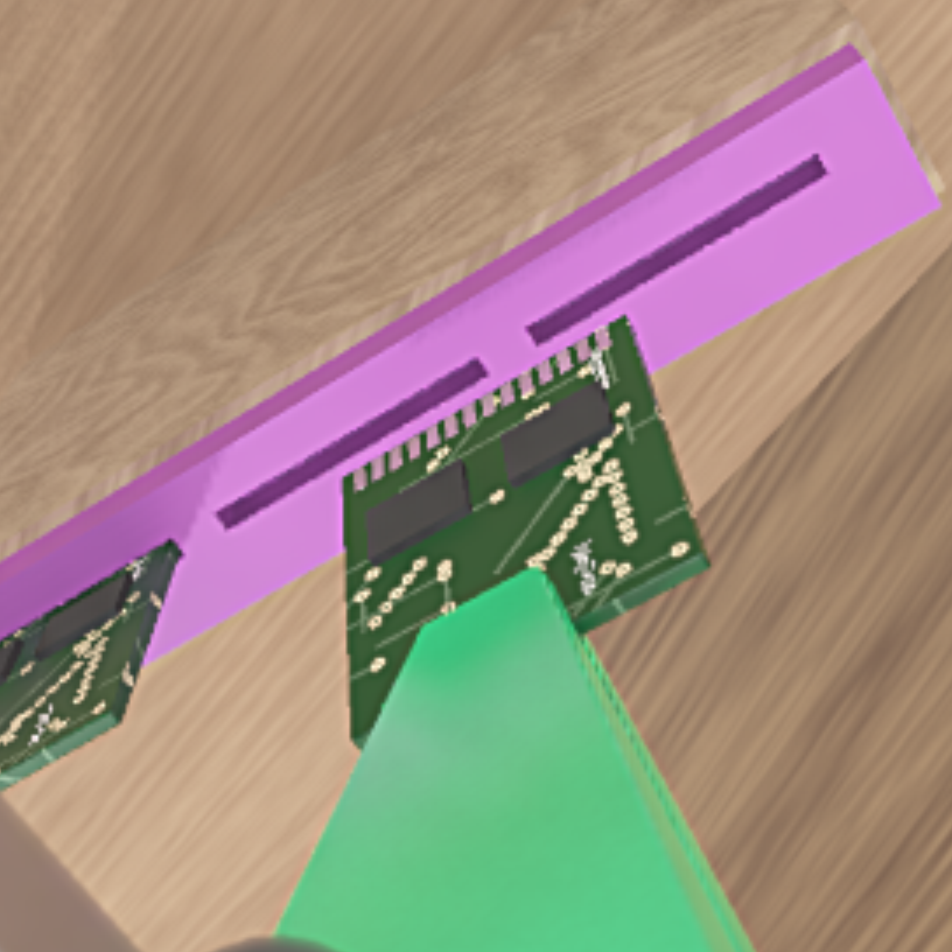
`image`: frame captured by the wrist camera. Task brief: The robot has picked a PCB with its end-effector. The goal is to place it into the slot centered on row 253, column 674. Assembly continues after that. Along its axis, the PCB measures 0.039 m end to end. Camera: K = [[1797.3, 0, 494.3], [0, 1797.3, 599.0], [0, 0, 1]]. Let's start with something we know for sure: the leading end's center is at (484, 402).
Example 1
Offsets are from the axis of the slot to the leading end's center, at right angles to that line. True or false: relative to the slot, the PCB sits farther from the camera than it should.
True

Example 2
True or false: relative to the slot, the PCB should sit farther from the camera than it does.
False

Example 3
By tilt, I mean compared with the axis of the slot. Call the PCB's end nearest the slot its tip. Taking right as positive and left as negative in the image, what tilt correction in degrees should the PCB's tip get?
4°

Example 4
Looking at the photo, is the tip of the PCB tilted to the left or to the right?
To the left.

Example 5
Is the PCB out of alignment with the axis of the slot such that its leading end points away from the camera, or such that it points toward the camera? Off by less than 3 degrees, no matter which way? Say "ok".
toward

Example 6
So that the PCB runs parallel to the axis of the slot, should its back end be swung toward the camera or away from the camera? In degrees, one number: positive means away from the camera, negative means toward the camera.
-9

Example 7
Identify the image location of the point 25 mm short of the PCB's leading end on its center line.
(509, 555)

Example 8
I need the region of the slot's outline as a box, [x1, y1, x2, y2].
[525, 154, 828, 346]

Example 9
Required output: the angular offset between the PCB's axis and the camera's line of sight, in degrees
30 degrees

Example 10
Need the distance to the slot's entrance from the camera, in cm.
17.2 cm

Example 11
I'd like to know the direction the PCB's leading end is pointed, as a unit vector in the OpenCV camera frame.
[-0.09, -0.58, 0.81]

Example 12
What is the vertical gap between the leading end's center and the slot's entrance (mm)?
8.8 mm

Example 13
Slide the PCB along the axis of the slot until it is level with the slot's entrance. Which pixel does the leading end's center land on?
(485, 368)

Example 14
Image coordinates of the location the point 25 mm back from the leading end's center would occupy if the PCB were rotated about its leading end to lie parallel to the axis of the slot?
(483, 518)
